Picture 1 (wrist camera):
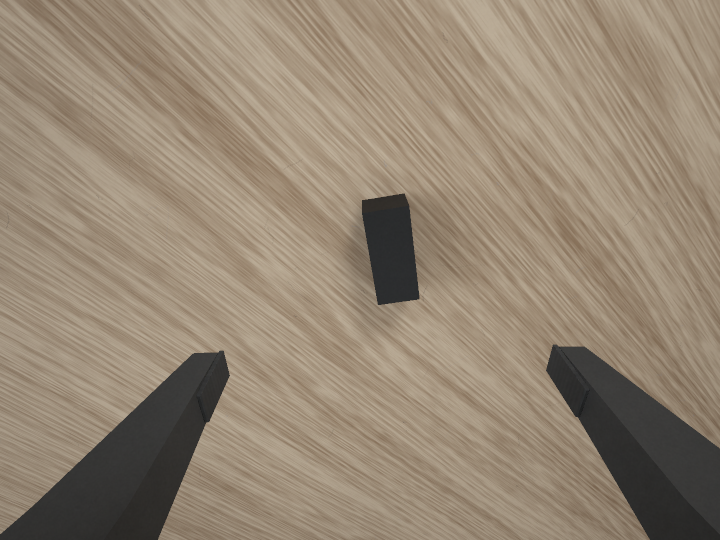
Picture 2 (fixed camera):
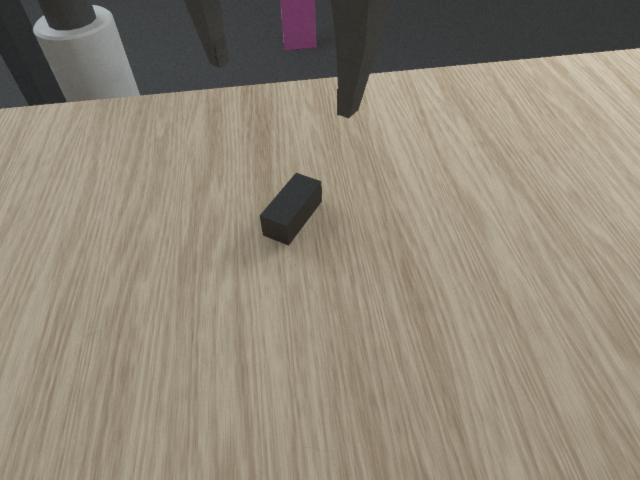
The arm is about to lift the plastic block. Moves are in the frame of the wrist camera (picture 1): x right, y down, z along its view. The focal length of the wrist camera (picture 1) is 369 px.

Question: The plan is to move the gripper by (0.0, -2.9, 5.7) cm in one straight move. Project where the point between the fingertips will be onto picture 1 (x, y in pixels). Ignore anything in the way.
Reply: (378, 263)

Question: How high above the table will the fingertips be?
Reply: 4.1 cm

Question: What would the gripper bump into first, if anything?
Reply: Nothing

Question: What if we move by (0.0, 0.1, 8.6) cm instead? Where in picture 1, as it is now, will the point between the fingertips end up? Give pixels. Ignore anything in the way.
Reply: (374, 321)
